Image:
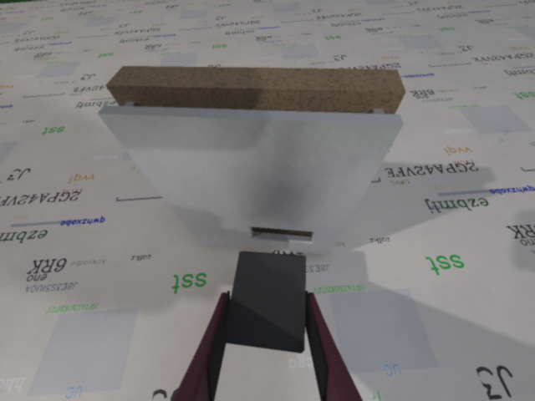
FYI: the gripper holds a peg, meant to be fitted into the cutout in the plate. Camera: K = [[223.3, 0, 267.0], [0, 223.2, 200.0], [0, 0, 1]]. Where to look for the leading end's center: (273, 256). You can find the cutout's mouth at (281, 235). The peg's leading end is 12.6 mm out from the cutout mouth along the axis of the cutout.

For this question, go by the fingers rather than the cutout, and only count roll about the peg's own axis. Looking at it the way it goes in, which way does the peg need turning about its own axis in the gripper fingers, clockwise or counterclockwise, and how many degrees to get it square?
5° clockwise
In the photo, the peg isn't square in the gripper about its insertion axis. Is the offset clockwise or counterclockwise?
Counterclockwise
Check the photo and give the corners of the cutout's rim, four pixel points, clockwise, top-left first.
(249, 227), (314, 232), (311, 243), (251, 238)
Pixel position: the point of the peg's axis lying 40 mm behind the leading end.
(264, 342)
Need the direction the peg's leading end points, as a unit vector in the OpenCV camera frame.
[0.11, -0.83, 0.54]
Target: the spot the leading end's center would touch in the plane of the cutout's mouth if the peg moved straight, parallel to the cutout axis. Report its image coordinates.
(275, 235)
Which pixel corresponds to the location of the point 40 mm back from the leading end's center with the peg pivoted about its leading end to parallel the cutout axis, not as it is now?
(264, 342)
